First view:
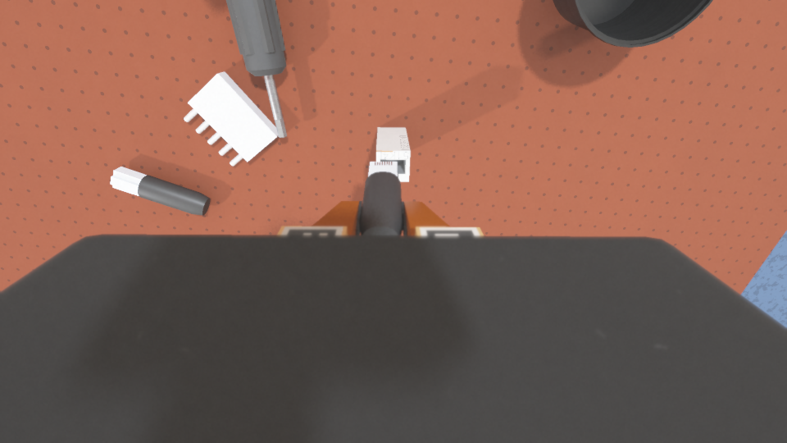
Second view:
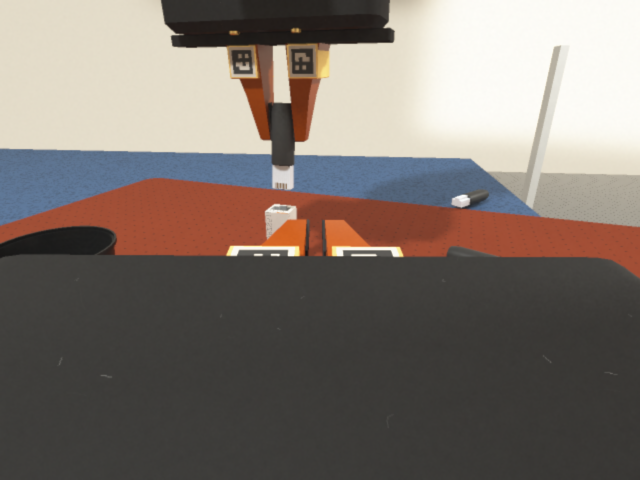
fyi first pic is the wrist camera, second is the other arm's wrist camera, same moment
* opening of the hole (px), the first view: (392, 166)
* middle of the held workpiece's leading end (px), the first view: (383, 168)
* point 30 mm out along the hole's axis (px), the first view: (394, 192)
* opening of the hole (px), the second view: (280, 208)
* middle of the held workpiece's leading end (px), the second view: (283, 188)
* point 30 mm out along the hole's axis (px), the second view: (278, 163)
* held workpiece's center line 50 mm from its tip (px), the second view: (283, 105)
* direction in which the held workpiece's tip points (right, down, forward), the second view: [-0.04, 0.94, 0.33]
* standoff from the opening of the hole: 15.6 mm
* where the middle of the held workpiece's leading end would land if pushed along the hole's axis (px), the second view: (284, 211)
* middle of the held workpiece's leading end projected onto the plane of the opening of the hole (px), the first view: (383, 156)
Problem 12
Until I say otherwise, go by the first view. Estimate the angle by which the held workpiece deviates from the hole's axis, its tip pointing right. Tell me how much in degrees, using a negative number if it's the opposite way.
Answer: 1
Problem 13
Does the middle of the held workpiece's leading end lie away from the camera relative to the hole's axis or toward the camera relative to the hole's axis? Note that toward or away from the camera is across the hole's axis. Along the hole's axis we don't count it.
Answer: toward
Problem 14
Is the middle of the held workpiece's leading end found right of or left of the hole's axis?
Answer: left
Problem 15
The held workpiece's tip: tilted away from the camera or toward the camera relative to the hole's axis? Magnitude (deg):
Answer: toward, 5°
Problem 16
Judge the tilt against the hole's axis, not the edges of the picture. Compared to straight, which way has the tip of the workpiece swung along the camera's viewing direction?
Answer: Toward the camera
